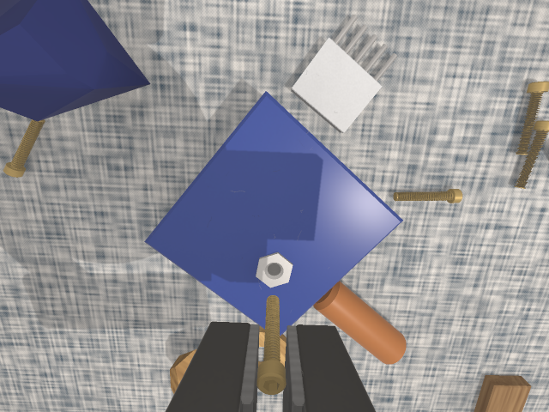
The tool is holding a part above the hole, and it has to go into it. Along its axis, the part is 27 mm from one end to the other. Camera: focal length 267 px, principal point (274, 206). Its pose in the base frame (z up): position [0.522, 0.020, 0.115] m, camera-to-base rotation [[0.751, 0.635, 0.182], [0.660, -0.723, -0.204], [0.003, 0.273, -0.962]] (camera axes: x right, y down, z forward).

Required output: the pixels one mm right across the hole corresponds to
2.7

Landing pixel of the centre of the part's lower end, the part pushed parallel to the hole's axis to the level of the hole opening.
(273, 269)

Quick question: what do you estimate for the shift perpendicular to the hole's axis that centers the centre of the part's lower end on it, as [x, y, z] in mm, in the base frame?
[0.6, -0.1, 0.0]

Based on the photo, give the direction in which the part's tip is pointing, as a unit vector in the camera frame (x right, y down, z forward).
[0.01, -0.33, 0.95]

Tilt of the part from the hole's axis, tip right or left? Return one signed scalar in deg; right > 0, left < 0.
1

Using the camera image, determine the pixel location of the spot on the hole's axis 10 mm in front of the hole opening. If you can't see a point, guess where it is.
(274, 286)

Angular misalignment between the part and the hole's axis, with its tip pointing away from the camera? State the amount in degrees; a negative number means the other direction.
-3

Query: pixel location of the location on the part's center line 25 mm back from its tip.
(271, 375)

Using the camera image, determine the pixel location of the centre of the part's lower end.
(272, 300)

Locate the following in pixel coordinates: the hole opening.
(274, 271)

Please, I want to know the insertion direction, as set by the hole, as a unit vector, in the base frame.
[0.00, 0.00, -1.00]

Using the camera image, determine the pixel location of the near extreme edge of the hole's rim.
(274, 264)

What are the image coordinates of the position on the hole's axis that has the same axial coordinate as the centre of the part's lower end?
(274, 301)

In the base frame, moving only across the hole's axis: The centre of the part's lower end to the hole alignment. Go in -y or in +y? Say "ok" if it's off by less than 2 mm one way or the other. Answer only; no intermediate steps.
ok
